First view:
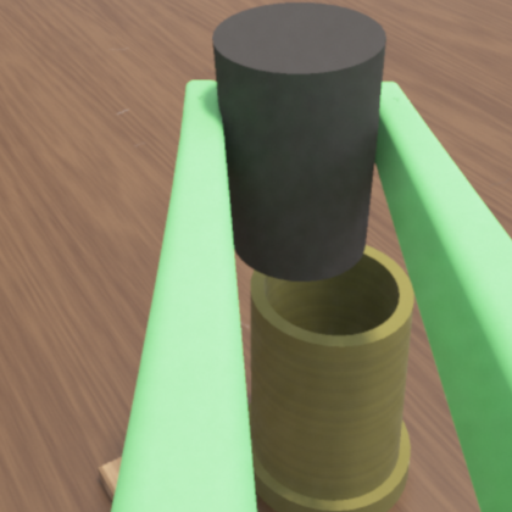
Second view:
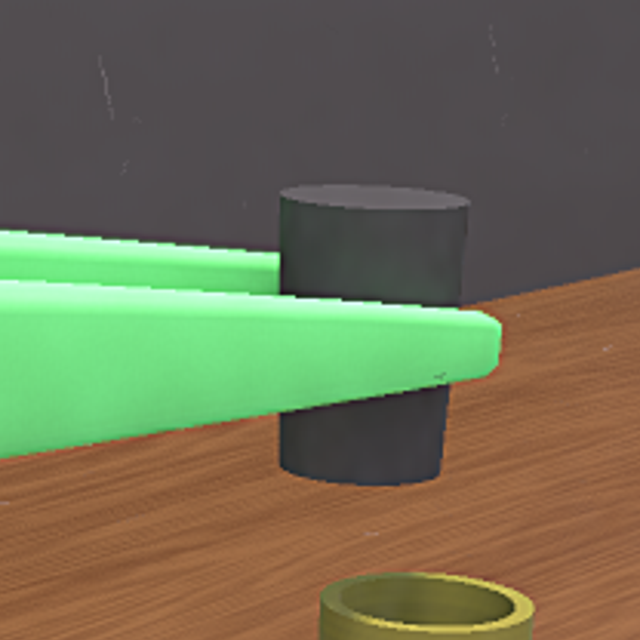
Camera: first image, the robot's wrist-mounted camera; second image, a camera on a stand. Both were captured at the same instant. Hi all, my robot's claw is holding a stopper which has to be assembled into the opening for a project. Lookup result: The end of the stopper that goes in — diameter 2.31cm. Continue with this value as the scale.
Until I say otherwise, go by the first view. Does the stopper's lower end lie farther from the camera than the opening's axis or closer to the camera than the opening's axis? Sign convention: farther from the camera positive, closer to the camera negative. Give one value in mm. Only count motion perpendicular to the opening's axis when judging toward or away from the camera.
-8.5
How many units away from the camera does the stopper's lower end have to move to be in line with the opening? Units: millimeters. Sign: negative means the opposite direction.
8.5
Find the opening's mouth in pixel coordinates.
(330, 287)
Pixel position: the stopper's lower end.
(298, 237)
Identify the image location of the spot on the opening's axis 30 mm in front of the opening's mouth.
(337, 141)
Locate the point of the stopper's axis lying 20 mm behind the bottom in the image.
(298, 129)
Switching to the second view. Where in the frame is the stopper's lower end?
(359, 468)
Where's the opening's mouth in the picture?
(427, 601)
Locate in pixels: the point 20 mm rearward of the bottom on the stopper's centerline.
(368, 317)
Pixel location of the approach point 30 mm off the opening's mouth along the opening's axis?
(441, 378)
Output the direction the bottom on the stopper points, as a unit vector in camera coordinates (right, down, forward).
[-0.04, 0.97, 0.26]
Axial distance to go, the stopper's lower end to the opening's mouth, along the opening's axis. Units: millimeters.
16.9 mm
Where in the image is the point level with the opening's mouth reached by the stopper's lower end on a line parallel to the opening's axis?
(352, 591)
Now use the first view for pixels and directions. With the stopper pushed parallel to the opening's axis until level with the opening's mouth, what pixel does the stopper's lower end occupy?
(296, 318)
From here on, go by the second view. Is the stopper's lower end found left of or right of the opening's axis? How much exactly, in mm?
9.9 mm left
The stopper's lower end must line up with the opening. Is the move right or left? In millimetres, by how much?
9.9 mm right
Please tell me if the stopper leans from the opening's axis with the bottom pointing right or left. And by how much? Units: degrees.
0°
